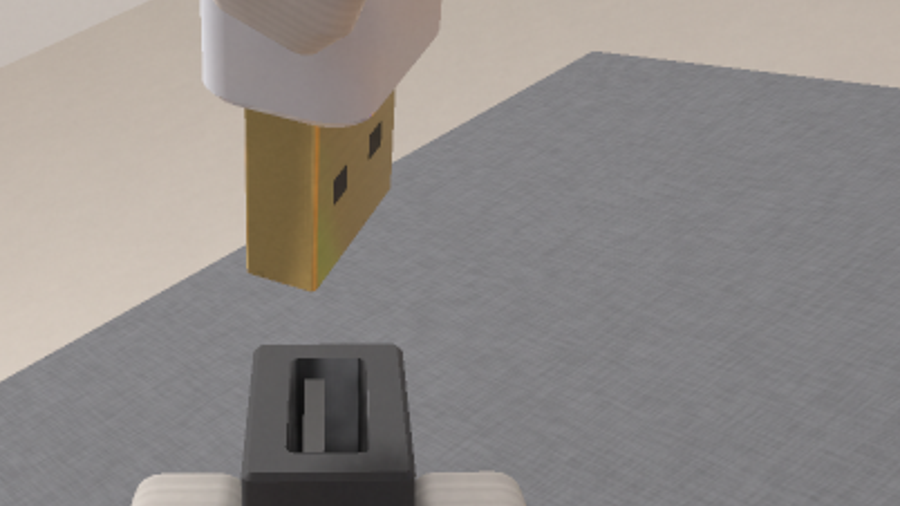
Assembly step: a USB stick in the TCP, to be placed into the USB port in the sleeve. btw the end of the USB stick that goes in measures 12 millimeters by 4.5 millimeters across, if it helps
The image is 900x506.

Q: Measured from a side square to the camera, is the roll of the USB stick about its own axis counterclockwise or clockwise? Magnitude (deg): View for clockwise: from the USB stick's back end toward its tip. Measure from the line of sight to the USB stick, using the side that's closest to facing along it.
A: Clockwise, 23°
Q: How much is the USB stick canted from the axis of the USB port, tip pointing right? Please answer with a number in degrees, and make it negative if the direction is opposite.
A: -1
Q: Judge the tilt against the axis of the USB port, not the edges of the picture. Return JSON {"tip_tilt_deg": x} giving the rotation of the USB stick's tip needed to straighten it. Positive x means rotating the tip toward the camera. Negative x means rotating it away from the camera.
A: {"tip_tilt_deg": 14}
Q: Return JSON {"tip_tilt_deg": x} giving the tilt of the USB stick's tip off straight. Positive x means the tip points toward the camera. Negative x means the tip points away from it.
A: {"tip_tilt_deg": -14}
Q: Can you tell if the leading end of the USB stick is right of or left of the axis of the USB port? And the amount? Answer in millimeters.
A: 0 mm
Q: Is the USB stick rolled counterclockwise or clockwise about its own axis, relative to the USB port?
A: Clockwise
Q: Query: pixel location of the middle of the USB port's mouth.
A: (328, 402)
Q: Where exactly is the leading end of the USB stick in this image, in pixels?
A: (321, 230)
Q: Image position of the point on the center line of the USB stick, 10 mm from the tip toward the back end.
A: (324, 90)
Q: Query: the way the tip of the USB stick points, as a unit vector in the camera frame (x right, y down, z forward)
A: [-0.03, 0.83, 0.55]
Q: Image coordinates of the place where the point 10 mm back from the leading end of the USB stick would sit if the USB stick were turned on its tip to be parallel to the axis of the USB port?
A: (320, 73)
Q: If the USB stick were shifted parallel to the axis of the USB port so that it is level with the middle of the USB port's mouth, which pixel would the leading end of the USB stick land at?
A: (322, 409)
